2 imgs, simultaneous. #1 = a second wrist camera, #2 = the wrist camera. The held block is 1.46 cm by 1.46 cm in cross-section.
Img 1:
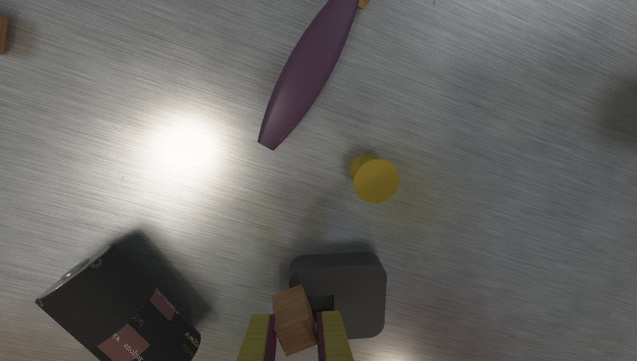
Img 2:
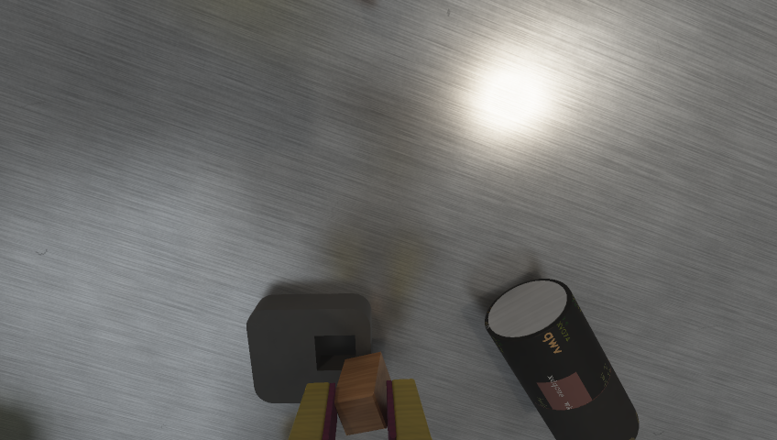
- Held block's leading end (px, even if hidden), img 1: (291, 301)
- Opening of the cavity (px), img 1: (318, 309)
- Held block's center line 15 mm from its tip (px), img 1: (295, 323)
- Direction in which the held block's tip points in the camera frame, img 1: [-0.18, -0.28, 0.94]
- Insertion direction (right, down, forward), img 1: [-0.09, -0.28, 0.96]
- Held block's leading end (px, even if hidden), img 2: (369, 370)
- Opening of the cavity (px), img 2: (335, 353)
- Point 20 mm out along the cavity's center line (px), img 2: (328, 389)
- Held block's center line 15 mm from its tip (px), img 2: (363, 397)
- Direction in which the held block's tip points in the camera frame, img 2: [0.09, -0.27, 0.96]
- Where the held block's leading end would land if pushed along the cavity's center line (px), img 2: (369, 367)
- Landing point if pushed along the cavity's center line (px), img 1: (291, 299)
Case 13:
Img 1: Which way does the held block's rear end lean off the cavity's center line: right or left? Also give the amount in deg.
Right, 5.5 deg
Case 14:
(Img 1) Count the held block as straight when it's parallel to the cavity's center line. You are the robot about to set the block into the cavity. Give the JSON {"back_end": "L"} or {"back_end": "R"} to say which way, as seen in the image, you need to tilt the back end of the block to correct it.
{"back_end": "L"}
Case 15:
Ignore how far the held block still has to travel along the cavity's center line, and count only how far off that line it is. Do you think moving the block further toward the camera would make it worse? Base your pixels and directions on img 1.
Yes
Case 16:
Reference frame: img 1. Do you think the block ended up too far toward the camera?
Yes
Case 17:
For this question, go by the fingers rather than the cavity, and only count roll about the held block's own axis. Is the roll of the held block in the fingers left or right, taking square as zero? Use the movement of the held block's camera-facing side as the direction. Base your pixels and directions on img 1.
Left
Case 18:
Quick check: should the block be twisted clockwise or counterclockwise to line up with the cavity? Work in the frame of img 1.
clockwise
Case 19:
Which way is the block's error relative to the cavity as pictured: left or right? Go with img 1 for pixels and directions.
Left
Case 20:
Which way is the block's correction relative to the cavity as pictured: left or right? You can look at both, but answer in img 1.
Right
